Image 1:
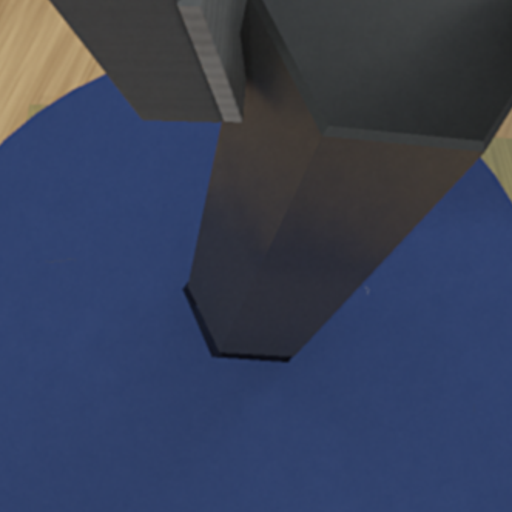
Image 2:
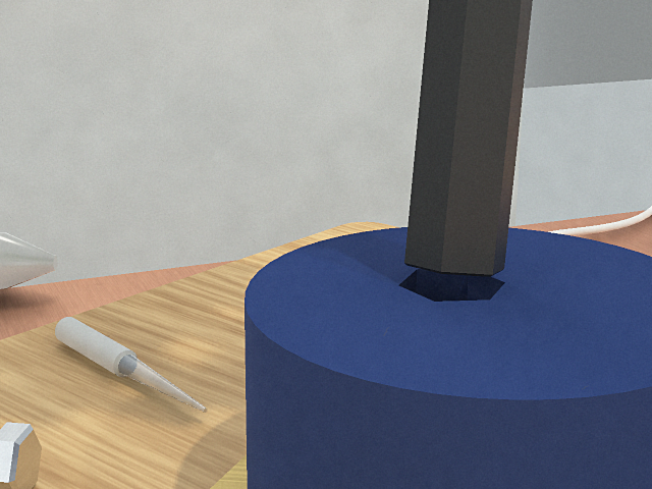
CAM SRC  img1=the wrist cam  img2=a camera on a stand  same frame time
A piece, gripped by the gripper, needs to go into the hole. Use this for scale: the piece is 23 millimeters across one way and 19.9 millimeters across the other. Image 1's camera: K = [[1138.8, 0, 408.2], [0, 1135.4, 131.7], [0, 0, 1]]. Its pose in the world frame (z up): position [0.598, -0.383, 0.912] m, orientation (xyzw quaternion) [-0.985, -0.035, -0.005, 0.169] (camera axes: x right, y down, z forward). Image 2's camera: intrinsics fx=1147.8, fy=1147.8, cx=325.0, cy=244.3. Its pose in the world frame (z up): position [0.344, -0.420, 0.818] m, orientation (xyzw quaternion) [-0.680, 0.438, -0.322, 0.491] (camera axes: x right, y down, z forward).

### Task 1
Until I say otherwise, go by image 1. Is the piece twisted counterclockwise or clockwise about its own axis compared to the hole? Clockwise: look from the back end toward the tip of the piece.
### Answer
counterclockwise

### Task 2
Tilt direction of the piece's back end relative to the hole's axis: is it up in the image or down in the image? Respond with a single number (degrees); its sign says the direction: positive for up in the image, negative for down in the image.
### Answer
0

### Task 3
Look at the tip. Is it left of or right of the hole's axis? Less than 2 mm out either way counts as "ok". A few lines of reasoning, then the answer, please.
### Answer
Tip at [261, 291], hole at [257, 294]
Gap along the axis ≈ 3.4 mm
Pushed straight in, it lands at [263, 295]
Its miss has a component of 6.1 px right
Scale that way ≈ 6.26 px/mm
Offset = 6.1 / 6.26 = 1.0 mm
=> ok

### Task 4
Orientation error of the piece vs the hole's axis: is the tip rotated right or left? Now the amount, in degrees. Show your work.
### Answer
Tip at [261, 291]
50 mm back along its center line: [304, 210]
If it were straight, that would be at [218, 204]
The difference has a component of 85.1 px right
At about 8.62 px/mm, that's 85.1 / 8.62 = 9.9 mm
Its back end leans asin(9.9 / 50) = 11° that way, so its tip points left
=> 11° left
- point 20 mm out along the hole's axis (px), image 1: [243, 266]
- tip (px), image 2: [454, 268]
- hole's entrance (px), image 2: [452, 284]
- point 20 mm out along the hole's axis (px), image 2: [455, 197]
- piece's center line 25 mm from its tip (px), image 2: [465, 156]
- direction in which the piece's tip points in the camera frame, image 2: [-0.08, 0.99, 0.13]
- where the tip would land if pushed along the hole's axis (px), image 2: [453, 282]

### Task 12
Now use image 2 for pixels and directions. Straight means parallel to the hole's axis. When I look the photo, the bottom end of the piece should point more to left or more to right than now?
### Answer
right

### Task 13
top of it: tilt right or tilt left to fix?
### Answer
left
